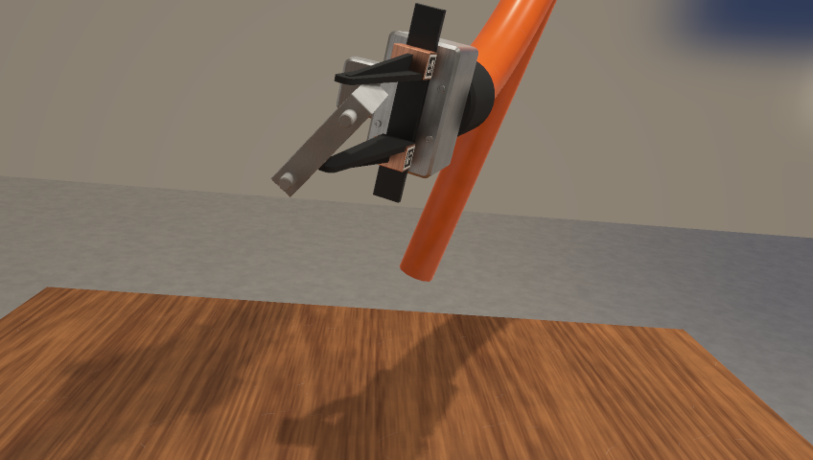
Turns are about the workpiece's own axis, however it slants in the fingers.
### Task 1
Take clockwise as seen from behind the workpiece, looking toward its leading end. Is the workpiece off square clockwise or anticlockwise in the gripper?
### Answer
anticlockwise
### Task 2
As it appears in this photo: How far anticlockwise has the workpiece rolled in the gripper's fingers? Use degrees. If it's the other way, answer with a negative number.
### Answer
-32
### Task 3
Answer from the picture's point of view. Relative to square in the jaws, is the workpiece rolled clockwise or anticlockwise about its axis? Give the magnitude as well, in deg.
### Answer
32° clockwise
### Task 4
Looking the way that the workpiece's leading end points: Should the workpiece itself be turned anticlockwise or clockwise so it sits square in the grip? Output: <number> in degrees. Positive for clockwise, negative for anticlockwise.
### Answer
32
